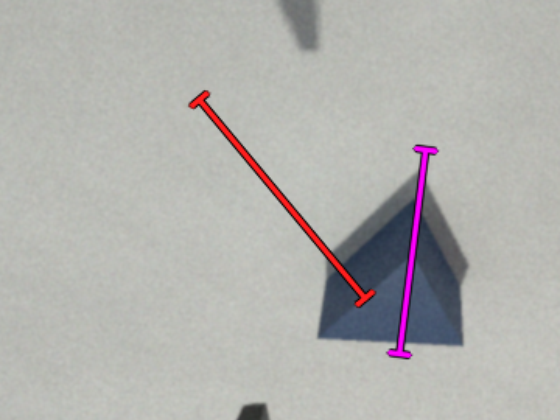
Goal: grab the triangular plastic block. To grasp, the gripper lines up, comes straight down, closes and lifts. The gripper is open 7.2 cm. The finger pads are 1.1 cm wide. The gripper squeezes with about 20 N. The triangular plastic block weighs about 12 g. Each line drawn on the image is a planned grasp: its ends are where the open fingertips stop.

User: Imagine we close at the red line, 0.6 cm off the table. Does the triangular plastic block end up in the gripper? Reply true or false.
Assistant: false
